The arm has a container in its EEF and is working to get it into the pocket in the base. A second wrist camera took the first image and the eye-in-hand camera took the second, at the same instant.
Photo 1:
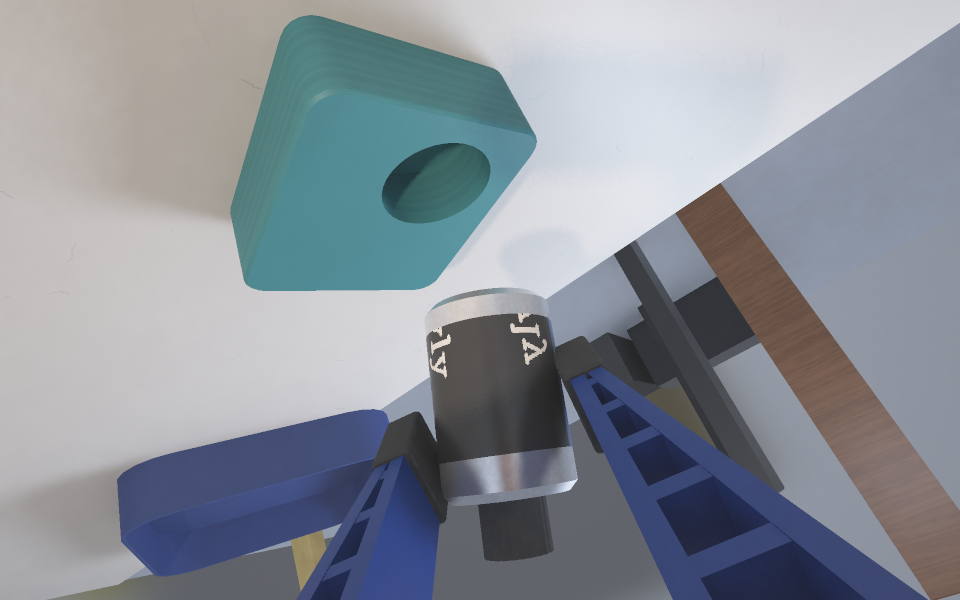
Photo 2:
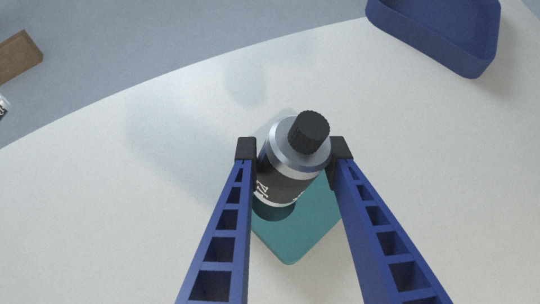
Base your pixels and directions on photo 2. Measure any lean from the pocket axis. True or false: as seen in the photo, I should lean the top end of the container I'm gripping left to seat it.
True
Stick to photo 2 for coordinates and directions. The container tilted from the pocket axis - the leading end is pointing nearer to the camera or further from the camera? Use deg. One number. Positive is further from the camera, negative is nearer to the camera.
-8.2
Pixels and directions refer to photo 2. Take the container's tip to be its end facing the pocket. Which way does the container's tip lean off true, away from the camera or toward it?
Toward
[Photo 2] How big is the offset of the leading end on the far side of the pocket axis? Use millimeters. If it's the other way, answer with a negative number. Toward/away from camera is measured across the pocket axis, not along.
-2
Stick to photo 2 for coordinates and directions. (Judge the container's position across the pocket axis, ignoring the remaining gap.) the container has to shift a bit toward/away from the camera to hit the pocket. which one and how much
away, 2 mm
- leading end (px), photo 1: (485, 305)
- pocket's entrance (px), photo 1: (437, 186)
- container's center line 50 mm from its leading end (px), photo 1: (514, 517)
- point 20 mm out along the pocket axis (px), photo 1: (460, 241)
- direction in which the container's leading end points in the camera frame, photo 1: [-0.13, -0.95, 0.29]
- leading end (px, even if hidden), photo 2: (275, 182)
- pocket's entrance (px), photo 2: (273, 198)
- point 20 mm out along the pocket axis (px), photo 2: (273, 190)
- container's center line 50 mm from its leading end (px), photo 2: (307, 134)
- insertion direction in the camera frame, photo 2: [0.00, 0.41, 0.91]
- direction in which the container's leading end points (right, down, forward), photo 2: [-0.27, 0.51, 0.82]
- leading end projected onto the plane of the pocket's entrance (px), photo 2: (274, 201)
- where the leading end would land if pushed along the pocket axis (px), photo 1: (433, 183)
